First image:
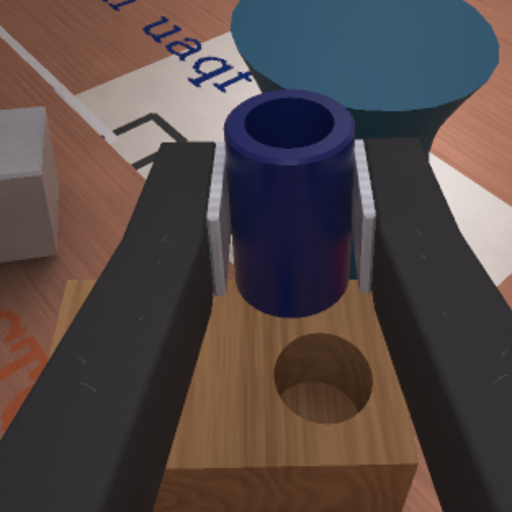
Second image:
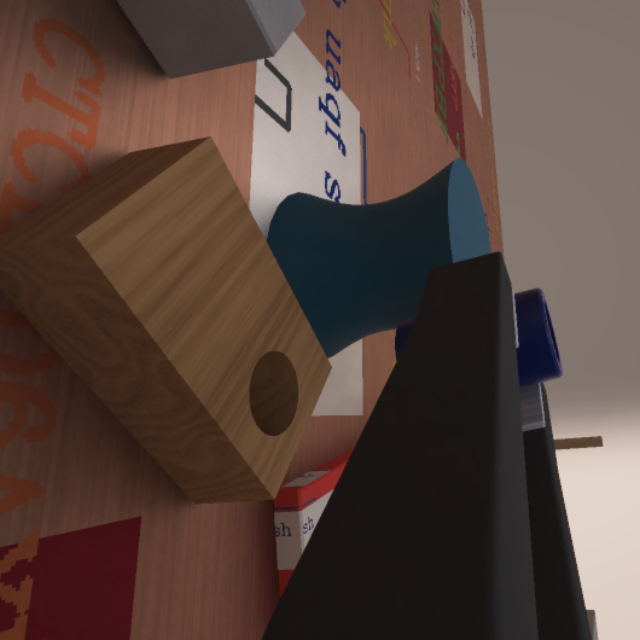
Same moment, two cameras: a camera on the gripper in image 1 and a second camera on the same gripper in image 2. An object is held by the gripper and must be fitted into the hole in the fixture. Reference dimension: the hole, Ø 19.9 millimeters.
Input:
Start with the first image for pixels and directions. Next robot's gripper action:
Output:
Tilt the object's tail end 5° right and 5° closer to the camera, pivoting on its tip. Move the object 8 mm right and 6 mm farther from the camera. Then slide it straight in.
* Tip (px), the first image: (292, 272)
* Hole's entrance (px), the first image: (323, 376)
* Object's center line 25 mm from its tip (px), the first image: (289, 148)
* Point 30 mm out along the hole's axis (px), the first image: (339, 280)
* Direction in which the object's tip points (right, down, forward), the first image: [0.02, 0.85, 0.52]
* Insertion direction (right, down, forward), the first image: [-0.06, 0.80, 0.60]
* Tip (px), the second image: (412, 364)
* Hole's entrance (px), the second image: (275, 392)
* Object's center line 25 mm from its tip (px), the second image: (529, 337)
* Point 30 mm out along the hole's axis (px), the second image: (395, 380)
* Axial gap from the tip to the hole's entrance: 38 mm
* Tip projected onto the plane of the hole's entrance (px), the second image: (249, 381)
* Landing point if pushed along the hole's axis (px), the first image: (279, 399)
